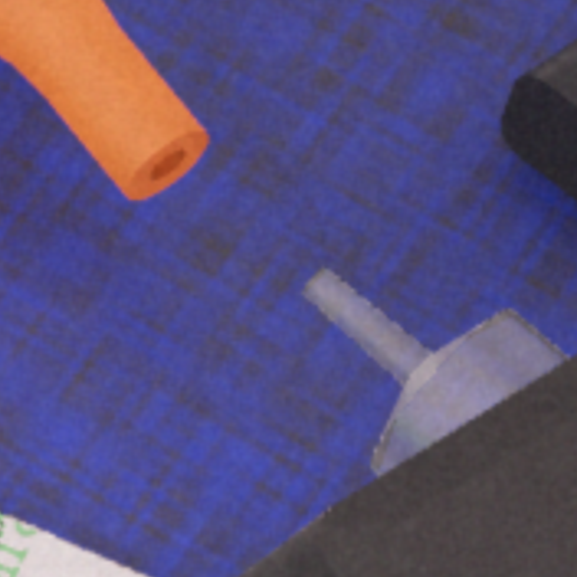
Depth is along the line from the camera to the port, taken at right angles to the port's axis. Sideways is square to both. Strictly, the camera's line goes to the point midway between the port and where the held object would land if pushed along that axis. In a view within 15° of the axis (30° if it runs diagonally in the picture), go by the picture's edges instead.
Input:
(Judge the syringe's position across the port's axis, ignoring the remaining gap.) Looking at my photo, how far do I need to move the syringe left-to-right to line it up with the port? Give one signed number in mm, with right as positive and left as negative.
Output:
-4.3 mm

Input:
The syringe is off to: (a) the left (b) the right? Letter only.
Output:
b

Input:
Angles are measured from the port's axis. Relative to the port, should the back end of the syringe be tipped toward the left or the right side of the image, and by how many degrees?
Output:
Toward the left side, 10 degrees

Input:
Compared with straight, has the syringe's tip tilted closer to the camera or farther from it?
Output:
Closer to the camera.

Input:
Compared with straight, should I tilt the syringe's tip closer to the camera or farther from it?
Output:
Farther from the camera.

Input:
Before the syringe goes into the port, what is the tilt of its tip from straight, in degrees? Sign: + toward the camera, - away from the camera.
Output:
+7°

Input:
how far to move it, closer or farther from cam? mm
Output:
farther, 3.9 mm

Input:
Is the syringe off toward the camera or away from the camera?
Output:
toward the camera
